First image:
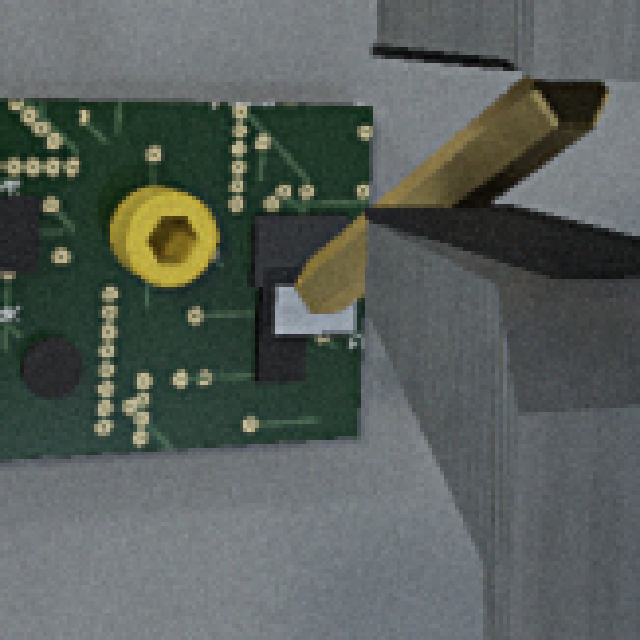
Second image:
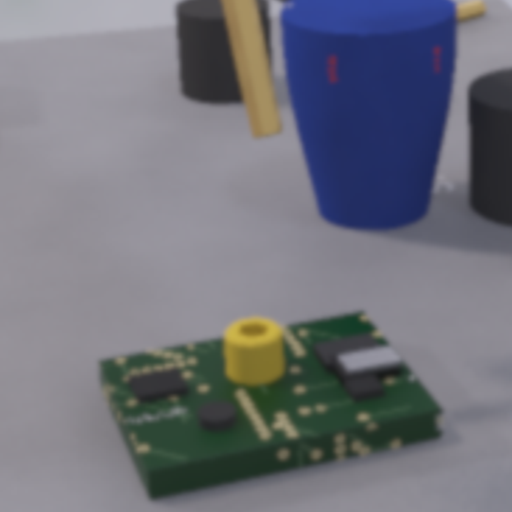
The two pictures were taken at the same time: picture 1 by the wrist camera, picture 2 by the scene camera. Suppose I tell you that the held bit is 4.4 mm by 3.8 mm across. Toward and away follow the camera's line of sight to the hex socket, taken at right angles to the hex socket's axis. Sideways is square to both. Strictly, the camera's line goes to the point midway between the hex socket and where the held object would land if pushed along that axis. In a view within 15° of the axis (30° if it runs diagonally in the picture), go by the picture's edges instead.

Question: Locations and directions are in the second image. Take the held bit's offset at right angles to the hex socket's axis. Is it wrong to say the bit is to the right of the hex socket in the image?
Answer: No
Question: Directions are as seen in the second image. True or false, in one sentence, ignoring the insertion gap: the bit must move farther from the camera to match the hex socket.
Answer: False, it must not move farther from the camera.
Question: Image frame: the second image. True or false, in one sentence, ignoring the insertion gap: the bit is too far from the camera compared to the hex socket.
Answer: True, it is too far from the camera.
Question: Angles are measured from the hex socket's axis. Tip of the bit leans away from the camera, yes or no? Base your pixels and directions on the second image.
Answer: No
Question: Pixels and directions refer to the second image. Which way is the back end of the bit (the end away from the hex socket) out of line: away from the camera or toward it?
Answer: Away from the camera
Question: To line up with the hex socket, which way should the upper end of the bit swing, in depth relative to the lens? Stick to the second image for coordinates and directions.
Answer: Toward the lens
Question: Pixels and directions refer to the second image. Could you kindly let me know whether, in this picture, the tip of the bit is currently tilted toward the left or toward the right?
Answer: The tip is tilted toward the right.
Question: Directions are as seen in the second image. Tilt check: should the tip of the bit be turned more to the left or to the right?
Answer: left
